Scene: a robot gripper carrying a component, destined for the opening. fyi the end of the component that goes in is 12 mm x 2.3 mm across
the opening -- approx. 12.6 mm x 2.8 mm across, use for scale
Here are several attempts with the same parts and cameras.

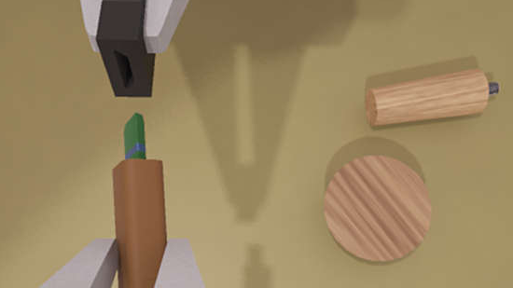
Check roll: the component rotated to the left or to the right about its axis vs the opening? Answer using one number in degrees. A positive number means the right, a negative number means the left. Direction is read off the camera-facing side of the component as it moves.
24
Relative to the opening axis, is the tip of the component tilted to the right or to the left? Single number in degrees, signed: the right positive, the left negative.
-9
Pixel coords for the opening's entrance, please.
[125, 70]

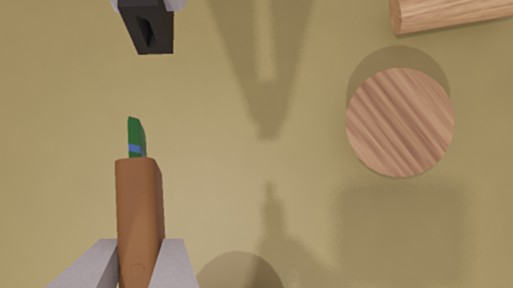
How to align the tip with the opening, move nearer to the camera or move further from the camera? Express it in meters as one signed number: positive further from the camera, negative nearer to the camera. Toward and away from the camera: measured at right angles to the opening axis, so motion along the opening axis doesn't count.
-0.0011
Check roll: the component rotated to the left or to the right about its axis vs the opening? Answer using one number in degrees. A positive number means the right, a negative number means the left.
3
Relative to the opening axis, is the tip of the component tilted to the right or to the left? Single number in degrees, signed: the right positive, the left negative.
-4
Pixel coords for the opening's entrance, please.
[147, 32]

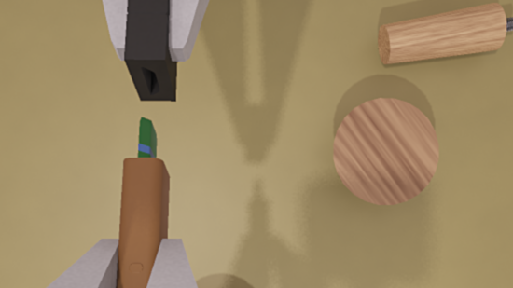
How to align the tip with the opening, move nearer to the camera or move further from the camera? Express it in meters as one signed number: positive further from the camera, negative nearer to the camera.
0.0000
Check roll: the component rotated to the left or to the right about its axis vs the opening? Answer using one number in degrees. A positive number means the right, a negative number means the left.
0
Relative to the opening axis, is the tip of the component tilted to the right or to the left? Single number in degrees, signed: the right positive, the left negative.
0
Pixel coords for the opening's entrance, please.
[151, 81]

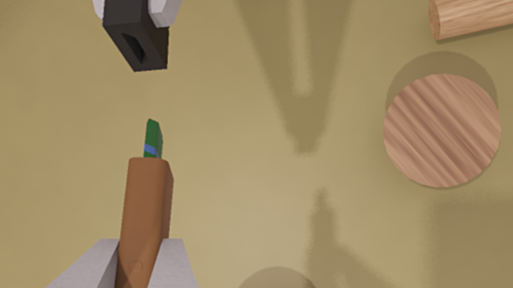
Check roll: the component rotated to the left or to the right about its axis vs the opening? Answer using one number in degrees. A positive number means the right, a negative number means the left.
11
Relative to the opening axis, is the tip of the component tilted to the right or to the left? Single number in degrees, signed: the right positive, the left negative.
2
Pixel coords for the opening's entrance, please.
[136, 48]

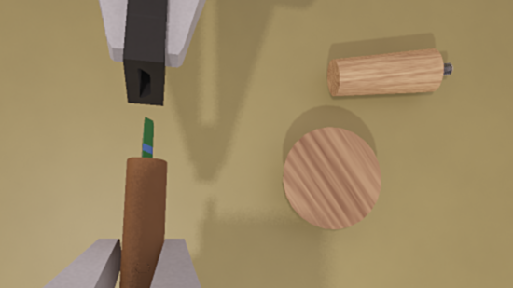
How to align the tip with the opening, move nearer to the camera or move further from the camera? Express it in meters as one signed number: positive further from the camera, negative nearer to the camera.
0.0011
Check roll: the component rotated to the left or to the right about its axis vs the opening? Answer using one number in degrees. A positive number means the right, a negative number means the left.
4
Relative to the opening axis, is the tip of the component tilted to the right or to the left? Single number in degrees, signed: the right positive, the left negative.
-1
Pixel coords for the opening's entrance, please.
[144, 84]

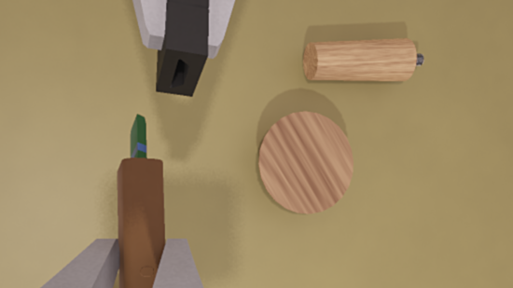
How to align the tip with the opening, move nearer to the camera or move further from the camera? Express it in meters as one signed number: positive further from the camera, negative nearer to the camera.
-0.0027
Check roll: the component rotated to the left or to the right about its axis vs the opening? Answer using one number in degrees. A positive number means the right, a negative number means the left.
3
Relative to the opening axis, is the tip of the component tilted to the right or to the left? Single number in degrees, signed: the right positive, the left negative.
-4
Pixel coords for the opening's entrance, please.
[180, 74]

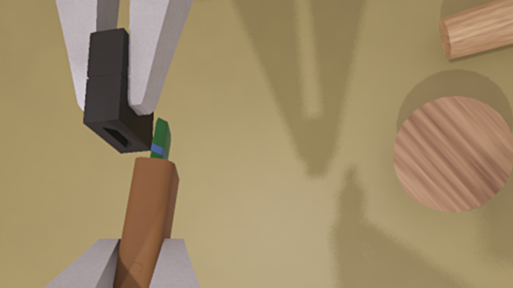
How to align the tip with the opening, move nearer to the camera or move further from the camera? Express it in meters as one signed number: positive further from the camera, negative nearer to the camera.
0.0112
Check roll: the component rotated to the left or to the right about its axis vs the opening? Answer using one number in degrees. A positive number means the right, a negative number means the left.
15
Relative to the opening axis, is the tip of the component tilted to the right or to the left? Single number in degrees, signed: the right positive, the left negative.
6
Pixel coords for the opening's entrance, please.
[119, 137]

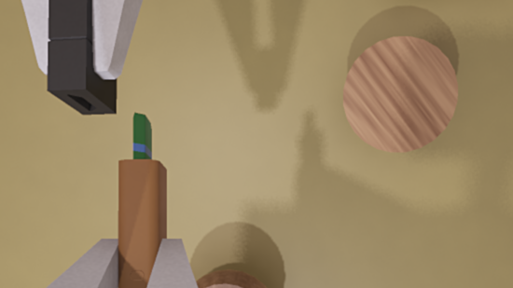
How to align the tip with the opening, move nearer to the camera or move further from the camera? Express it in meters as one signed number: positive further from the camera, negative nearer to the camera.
0.0140
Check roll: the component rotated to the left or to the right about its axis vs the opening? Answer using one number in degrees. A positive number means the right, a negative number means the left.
7
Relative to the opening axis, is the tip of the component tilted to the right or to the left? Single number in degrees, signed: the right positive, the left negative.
-1
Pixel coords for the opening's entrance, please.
[84, 103]
